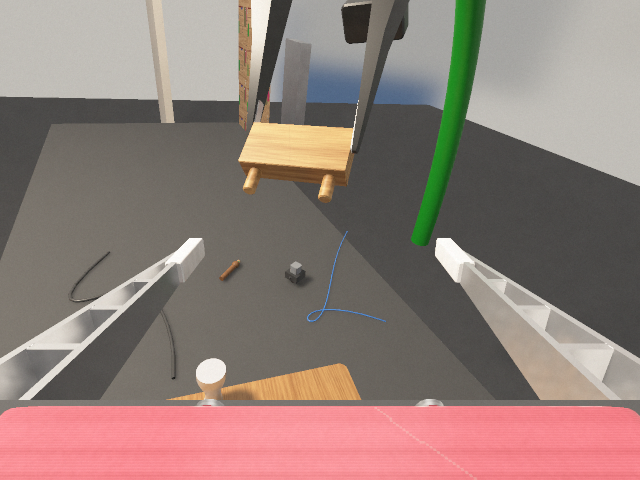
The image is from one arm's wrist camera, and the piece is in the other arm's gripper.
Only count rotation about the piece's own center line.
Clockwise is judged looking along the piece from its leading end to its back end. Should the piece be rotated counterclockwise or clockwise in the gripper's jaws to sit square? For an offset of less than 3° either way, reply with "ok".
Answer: counterclockwise
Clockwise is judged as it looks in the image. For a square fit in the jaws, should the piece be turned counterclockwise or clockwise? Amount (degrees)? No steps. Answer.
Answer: counterclockwise, 6°
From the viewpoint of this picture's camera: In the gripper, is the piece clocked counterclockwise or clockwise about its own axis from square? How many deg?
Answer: clockwise, 6°
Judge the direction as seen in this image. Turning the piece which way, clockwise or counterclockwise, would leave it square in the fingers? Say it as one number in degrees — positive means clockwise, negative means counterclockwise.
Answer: -6
